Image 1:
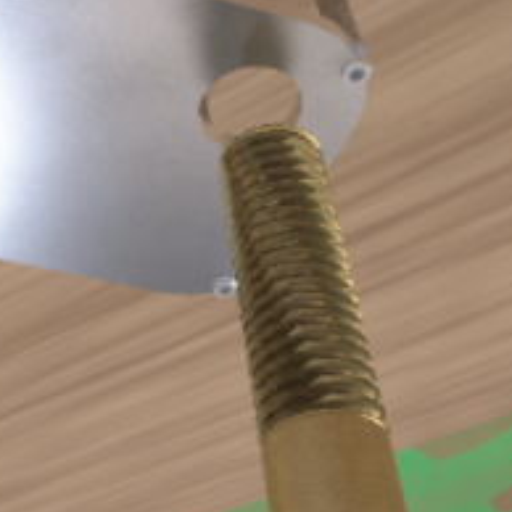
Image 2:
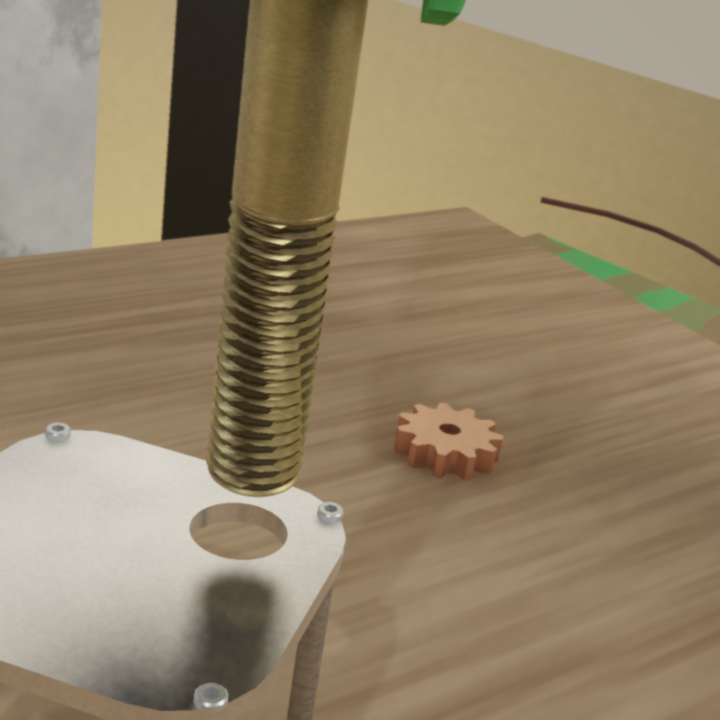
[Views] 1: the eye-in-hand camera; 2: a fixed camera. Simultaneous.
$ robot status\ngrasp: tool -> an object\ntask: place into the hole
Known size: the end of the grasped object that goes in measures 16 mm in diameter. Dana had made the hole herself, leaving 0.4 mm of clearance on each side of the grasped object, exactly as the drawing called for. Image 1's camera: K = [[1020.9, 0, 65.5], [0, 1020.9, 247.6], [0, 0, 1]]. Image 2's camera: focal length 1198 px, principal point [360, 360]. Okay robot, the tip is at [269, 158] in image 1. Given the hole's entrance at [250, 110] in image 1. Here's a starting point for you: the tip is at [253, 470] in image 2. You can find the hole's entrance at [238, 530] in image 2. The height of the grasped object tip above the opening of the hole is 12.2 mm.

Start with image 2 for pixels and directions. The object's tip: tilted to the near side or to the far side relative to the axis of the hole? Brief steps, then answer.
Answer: Tip at [253, 470]
50 mm back along its center line: [286, 193]
If it were straight, that would be at [286, 183]
The difference has a component of 9.4 px to the near side
At about 2.21 px/mm, that's 9.4 / 2.21 = 4.3 mm
Its back end leans asin(4.3 / 50) = 5° that way, so its tip points to the far side
So: Far side
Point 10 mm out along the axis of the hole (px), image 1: [258, 149]
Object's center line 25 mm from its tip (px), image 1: [294, 287]
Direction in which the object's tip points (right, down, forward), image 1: [-0.01, -0.77, 0.64]
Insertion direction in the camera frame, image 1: [0.00, -0.71, 0.71]
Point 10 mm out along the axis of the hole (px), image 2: [244, 480]
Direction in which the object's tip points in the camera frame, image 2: [-0.14, 0.85, 0.52]
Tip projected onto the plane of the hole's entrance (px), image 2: [246, 530]
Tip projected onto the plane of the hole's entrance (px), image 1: [258, 109]
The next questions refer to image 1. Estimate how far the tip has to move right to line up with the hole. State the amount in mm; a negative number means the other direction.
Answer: -1.3
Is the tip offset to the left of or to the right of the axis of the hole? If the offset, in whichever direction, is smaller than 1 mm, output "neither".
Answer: Right
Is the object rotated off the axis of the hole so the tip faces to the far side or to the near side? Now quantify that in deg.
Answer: 5 deg to the near side
